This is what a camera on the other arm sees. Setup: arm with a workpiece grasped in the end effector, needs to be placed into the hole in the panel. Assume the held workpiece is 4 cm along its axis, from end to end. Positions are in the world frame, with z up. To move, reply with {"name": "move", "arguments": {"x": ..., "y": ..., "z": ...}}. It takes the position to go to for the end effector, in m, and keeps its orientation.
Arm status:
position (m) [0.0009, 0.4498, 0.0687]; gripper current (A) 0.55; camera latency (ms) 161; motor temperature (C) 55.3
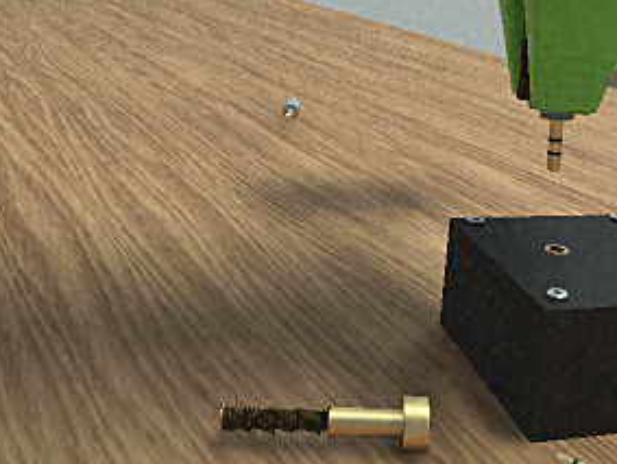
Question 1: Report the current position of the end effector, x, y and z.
[0.0009, 0.4498, 0.0687]
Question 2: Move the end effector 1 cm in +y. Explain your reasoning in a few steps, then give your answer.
Now at [0.0009, 0.4498, 0.0687]
Move by [0.0000, 0.0100, 0.0000]
x: 0.0009 + 0.0000 = 0.0009
y: 0.4498 + 0.0100 = 0.4598
z: 0.0687 + 0.0000 = 0.0687
=> {"name": "move", "arguments": {"x": 0.0009, "y": 0.4598, "z": 0.0687}}
